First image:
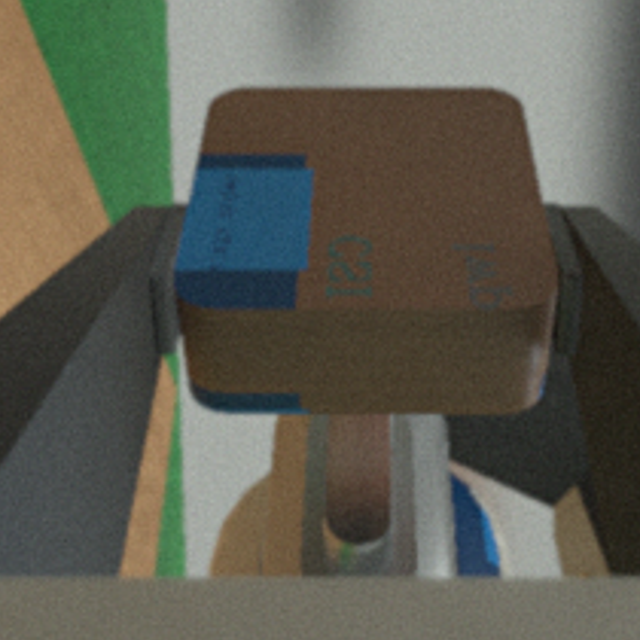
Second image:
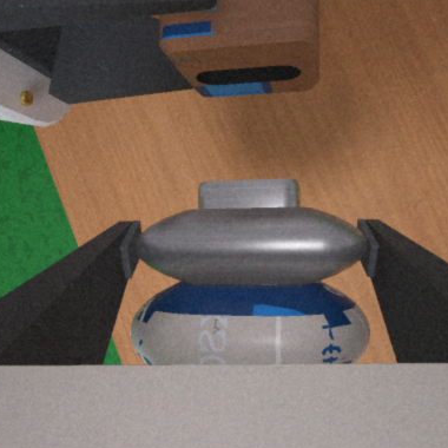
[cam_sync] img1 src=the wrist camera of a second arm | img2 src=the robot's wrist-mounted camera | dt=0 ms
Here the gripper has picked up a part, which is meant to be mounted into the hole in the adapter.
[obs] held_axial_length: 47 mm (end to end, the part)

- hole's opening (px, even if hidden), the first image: [353, 300]
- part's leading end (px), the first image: [359, 459]
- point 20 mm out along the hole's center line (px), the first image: [354, 417]
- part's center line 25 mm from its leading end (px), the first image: [359, 571]
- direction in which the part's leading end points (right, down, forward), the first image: [0.00, -0.79, -0.61]
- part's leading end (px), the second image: [248, 182]
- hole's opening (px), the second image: [247, 75]
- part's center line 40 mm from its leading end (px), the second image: [250, 341]
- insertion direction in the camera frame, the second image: [-0.01, -1.00, 0.07]
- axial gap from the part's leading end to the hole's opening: 28 mm
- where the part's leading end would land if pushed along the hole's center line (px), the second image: [247, 75]
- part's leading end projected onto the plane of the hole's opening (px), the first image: [358, 299]

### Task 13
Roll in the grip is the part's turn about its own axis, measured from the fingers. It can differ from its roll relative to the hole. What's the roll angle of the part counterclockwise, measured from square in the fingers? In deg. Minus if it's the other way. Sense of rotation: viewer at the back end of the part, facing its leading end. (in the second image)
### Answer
9

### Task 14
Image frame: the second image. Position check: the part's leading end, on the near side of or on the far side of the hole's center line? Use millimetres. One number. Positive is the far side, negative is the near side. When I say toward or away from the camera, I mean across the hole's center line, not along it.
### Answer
-1
